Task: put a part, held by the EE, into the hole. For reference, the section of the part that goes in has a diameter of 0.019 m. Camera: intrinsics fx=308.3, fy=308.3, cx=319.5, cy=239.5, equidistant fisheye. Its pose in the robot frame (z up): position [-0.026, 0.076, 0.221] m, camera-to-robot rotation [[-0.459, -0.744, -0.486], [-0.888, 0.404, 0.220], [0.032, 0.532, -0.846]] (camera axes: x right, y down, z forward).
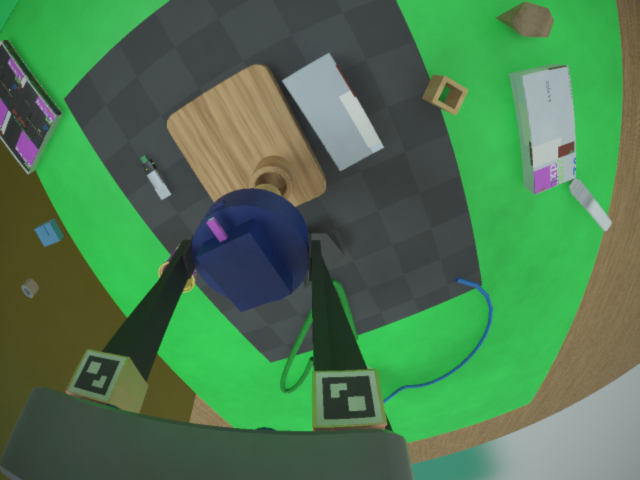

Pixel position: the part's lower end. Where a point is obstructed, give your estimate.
[266, 197]
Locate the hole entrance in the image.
[270, 187]
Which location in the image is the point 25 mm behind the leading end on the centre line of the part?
[260, 217]
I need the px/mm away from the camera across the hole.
1.5
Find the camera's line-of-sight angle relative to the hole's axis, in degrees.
23
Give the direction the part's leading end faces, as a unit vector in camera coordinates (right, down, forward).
[-0.03, -0.53, 0.85]
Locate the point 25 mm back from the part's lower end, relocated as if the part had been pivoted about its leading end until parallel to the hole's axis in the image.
[260, 217]
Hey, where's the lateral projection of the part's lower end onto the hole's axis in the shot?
[268, 194]
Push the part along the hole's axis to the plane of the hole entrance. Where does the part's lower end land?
[268, 190]
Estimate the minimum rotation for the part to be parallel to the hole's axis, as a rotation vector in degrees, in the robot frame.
[0, 0, 0]
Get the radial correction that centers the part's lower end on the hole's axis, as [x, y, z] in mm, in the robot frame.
[1.3, -2.1, 0.0]
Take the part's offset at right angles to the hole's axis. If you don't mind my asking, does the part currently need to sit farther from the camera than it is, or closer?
closer
